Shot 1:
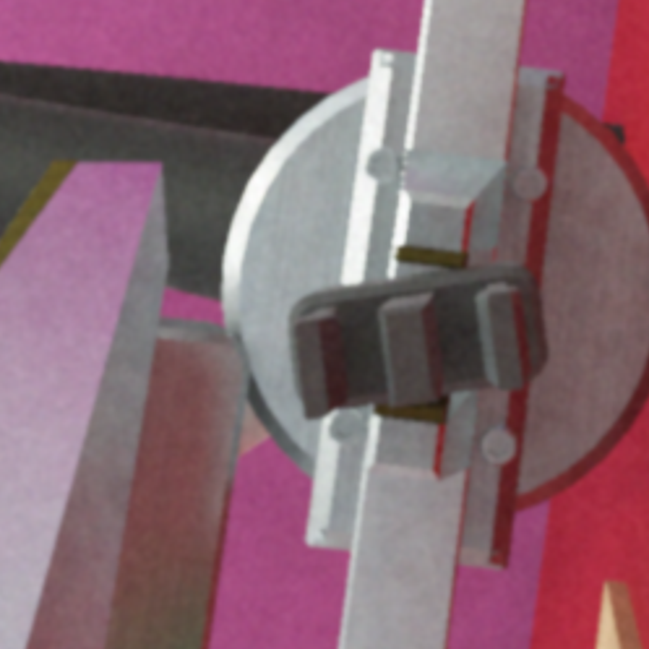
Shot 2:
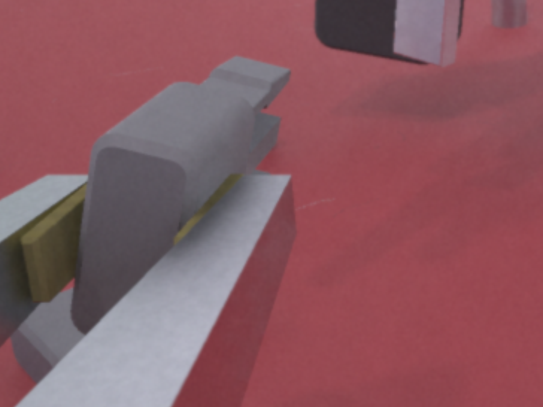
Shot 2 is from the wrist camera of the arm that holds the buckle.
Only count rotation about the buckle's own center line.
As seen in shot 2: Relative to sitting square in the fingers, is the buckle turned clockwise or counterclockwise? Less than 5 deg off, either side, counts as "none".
clockwise
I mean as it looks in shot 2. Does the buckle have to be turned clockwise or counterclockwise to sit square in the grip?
counterclockwise
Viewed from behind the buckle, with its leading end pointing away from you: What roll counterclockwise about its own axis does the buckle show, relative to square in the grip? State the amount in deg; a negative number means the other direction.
-15
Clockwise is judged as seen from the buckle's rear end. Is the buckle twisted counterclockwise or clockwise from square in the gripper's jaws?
clockwise
